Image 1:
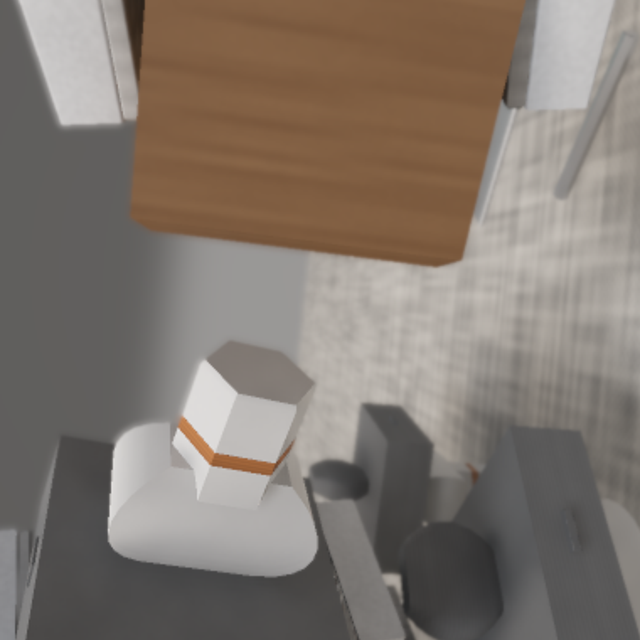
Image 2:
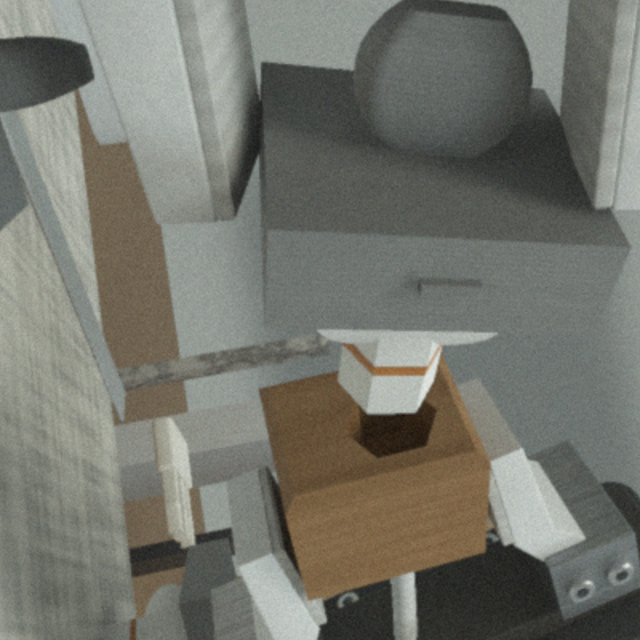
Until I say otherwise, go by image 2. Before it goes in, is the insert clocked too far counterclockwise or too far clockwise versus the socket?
clockwise

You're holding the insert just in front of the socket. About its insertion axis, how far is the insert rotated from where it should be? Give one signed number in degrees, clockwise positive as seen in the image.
+8°

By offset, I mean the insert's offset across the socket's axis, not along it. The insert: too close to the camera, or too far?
Too close

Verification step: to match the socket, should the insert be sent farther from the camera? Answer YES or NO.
YES

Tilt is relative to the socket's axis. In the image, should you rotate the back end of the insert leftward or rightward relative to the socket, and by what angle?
Leftward, 11°

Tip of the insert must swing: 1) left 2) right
2

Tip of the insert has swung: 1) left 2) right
1
